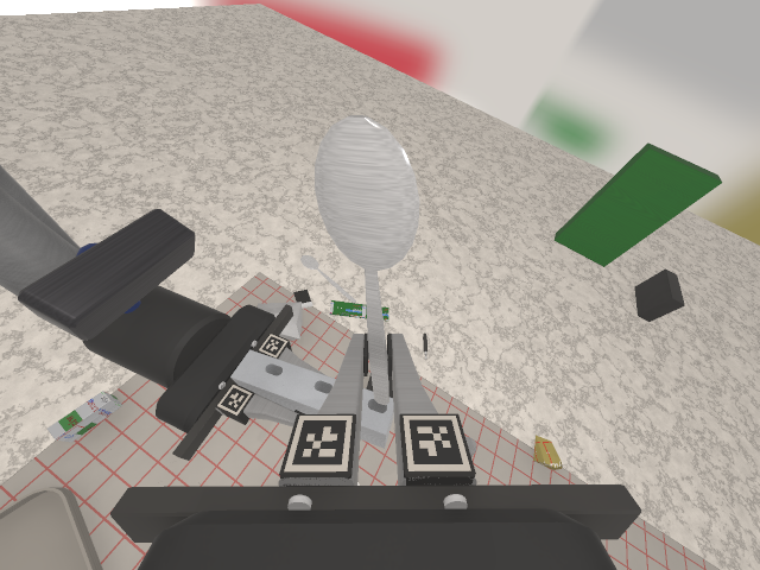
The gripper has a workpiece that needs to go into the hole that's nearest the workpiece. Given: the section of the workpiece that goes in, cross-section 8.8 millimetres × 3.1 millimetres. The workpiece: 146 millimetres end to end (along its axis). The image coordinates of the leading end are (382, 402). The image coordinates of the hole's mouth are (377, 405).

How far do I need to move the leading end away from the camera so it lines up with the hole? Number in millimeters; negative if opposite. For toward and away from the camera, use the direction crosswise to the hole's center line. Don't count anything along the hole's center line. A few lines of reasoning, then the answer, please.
Leading end at (382, 402), hole at (377, 405)
Gap along the axis ≈ 9.1 mm
Pushed straight in, it lands at (381, 407)
Its miss has a component of 1.8 px nearer to the camera
Scale that way ≈ 1.73 px/mm
Offset = 1.8 / 1.73 = 1.0 mm
Answer: +1.0
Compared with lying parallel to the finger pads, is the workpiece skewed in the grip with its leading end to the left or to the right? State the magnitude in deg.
Right, 3°
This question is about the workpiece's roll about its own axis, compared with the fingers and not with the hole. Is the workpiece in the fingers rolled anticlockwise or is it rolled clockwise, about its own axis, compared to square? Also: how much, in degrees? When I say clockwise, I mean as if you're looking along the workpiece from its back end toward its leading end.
Clockwise, 18°
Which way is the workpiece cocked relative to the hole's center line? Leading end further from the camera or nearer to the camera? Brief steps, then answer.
If it were straight, the workpiece would be seen about 18° from end-on
It's seen about 22° from end-on
Its back end leans 22 - 18 = 4° further from the camera, so its leading end points nearer to the camera
Answer: Nearer
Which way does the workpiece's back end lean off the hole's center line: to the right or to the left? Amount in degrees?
Left, 3°
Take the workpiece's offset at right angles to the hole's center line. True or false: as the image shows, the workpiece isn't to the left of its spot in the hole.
True
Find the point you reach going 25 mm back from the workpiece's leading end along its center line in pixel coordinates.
(380, 383)
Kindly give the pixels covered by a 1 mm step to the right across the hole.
1.7
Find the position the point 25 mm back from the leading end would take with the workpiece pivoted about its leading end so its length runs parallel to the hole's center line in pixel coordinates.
(382, 386)
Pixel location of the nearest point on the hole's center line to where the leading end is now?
(377, 400)
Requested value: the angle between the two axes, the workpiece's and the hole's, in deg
4°
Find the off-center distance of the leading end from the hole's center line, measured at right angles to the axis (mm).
2.8 mm
